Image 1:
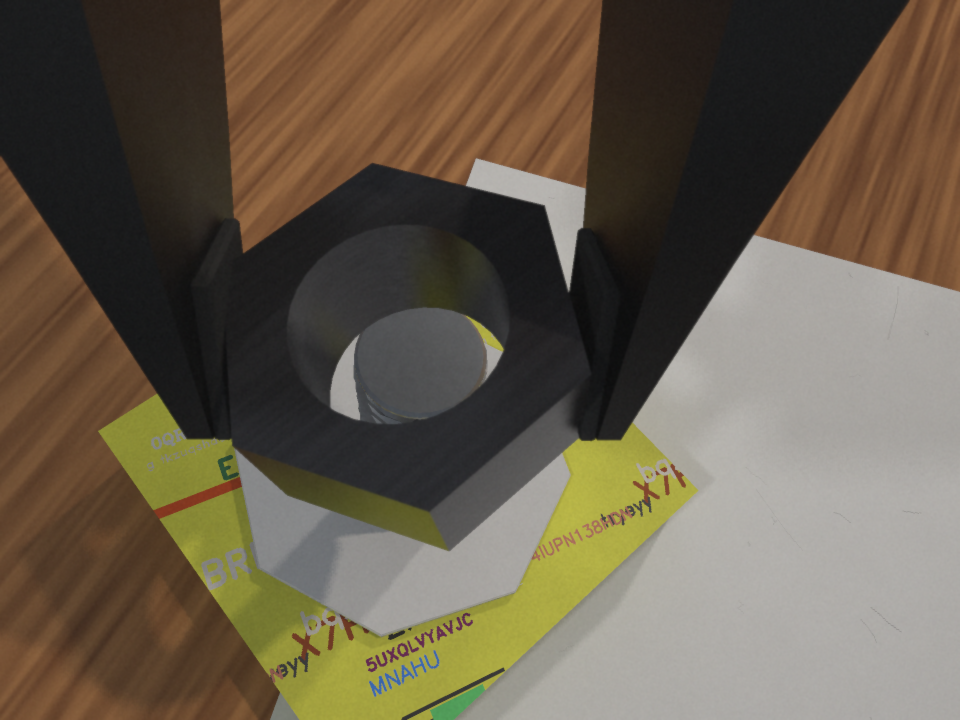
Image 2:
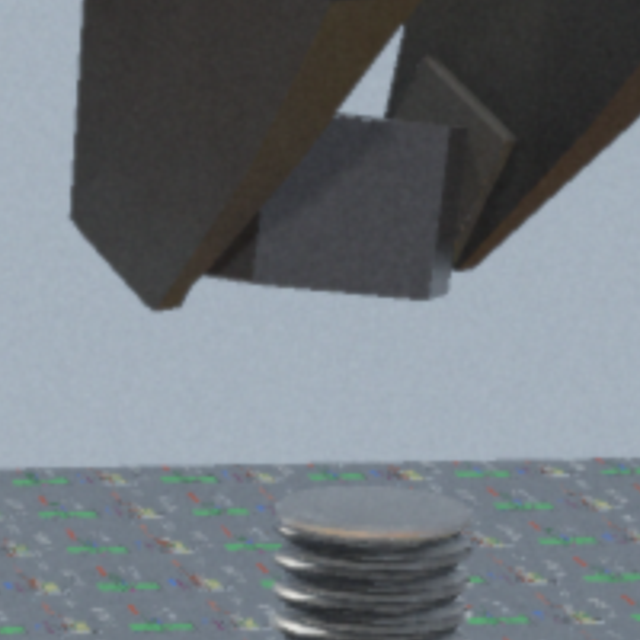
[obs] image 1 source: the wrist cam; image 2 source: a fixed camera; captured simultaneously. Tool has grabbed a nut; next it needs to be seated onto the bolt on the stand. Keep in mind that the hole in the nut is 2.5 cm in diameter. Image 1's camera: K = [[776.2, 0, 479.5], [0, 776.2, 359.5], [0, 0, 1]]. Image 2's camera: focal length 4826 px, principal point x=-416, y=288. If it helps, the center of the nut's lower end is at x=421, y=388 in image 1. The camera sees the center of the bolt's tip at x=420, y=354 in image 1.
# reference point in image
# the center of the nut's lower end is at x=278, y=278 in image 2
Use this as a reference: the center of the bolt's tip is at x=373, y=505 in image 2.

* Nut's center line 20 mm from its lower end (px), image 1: x=398, y=320
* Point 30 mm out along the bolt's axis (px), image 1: x=424, y=257
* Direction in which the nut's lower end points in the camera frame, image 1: [0.06, 0.42, 0.91]
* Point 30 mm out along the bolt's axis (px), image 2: x=380, y=255
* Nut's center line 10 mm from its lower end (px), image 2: x=288, y=195
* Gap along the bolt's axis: 24.7 mm
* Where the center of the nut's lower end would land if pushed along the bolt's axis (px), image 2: x=273, y=479
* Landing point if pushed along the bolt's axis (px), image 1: x=418, y=450
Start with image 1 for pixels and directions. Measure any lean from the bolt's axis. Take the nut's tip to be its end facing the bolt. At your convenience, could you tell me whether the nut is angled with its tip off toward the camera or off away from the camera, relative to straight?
Away
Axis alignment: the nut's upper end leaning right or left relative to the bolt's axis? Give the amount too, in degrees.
Left, 8 degrees
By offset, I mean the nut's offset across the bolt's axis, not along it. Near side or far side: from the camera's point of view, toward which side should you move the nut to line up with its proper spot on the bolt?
Far side
